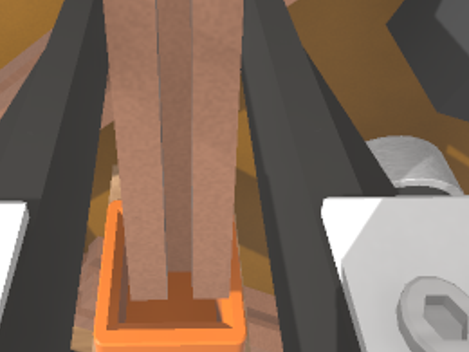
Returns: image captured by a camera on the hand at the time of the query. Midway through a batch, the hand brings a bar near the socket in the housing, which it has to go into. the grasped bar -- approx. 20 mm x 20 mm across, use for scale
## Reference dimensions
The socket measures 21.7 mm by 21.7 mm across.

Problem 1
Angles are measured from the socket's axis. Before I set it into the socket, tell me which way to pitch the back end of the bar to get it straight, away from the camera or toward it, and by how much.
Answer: Toward the camera by 6°
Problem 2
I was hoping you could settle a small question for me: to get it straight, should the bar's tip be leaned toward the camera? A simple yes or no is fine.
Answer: No
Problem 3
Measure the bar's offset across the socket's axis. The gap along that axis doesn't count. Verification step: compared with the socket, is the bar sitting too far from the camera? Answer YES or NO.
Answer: YES
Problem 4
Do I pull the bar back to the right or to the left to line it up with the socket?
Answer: left
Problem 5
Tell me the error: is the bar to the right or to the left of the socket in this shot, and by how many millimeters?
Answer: To the right, 2.0 millimeters
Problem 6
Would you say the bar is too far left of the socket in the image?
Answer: No
